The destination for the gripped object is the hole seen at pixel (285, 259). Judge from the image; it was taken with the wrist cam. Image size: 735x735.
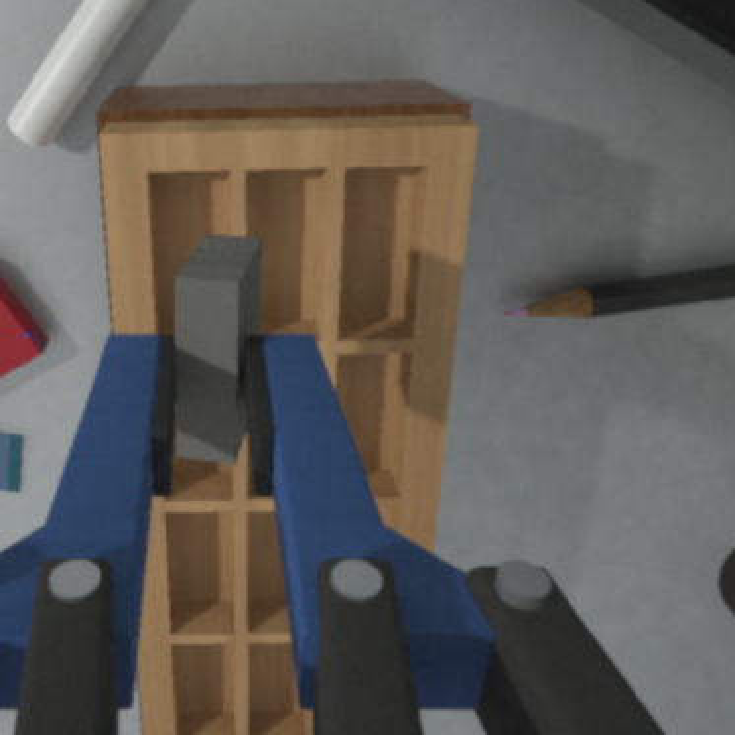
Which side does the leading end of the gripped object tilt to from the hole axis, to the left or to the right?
right
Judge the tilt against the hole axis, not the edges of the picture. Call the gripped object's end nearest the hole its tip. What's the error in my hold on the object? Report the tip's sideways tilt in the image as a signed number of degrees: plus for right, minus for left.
12.7°
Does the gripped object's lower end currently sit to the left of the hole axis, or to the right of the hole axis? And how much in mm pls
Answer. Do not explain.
12 mm left
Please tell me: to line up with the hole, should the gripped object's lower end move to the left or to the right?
right
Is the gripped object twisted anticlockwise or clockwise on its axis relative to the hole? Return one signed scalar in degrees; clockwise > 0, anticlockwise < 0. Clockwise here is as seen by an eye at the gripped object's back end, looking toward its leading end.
+1.4
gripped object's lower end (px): [232, 320]
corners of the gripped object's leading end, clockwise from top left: [206, 234], [262, 238], [257, 400], [206, 394]
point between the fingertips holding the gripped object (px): [211, 361]
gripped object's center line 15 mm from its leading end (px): [214, 359]
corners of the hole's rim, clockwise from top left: [245, 170], [328, 168], [322, 341], [246, 342]
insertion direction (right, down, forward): [0.01, -0.36, 0.93]
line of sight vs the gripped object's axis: 26.7°
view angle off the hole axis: 20.6°
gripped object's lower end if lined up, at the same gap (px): [300, 312]
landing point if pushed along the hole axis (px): [229, 266]
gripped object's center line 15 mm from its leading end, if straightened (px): [235, 359]
